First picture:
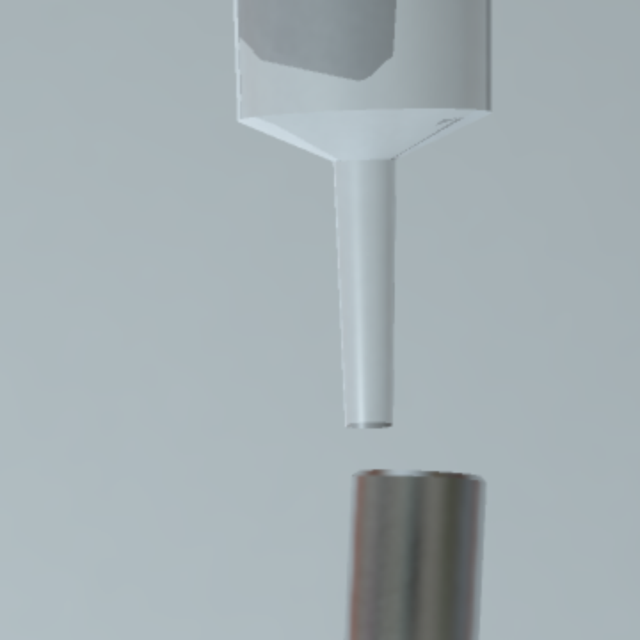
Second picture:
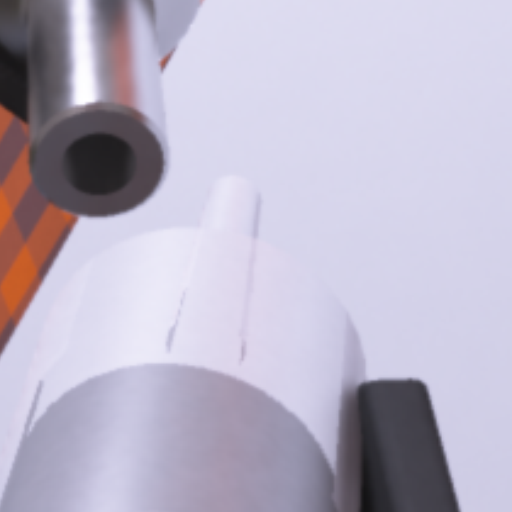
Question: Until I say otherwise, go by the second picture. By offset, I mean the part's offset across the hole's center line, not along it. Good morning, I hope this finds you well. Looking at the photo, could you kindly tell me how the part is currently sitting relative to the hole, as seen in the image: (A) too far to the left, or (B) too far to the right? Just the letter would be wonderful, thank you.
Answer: B
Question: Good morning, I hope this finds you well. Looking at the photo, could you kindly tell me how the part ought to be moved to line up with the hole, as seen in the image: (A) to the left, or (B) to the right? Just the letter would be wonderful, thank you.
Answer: A
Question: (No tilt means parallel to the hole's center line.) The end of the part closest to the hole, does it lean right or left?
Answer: It leans right.
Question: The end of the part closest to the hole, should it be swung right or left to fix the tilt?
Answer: It should be swung left.
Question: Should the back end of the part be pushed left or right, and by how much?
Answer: Right, 9°
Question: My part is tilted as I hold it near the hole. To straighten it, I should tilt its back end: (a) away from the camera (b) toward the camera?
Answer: a
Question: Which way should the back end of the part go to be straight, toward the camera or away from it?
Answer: Away from the camera, by 10°.
